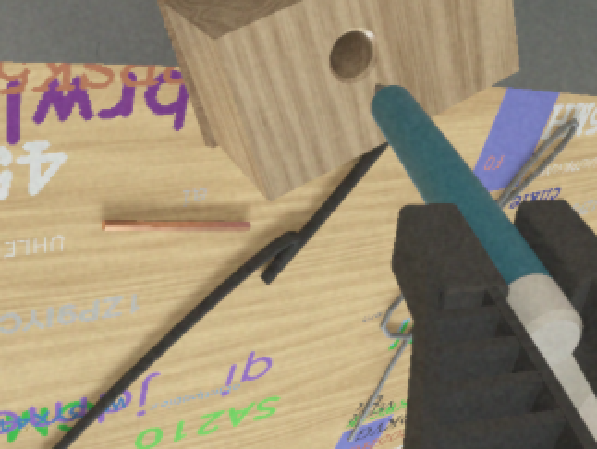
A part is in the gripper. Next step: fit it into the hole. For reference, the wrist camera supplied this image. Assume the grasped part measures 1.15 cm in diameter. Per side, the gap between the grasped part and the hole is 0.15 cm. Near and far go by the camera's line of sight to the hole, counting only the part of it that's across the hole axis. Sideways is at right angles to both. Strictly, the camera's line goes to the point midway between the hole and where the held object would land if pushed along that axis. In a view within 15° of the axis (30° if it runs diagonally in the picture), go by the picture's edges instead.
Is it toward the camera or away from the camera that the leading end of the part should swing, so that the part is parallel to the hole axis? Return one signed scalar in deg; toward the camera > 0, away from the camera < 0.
17
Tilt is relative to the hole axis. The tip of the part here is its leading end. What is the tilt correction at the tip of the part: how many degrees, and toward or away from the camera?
17° toward the camera
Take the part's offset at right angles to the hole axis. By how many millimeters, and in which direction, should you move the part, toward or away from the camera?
2 mm toward the camera
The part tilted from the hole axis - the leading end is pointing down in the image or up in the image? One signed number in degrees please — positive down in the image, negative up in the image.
-9
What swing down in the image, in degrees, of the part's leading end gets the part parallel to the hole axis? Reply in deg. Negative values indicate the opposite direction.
9
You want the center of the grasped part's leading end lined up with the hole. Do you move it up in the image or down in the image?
Up
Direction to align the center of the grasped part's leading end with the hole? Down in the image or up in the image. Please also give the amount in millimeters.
4 mm up
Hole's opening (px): [354, 55]
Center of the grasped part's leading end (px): [377, 85]
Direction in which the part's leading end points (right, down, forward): [-0.02, -0.45, 0.89]
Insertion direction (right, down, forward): [-0.34, -0.43, 0.83]
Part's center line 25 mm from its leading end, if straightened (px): [431, 120]
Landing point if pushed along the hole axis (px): [351, 70]
